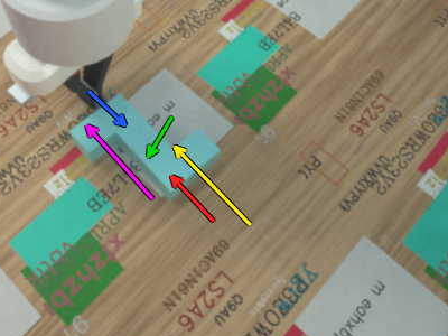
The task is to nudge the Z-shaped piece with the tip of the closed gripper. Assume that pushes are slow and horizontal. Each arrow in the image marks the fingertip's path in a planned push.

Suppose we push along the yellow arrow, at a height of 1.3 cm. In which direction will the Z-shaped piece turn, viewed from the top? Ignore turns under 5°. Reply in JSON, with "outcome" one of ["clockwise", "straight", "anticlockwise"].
{"outcome": "anticlockwise"}
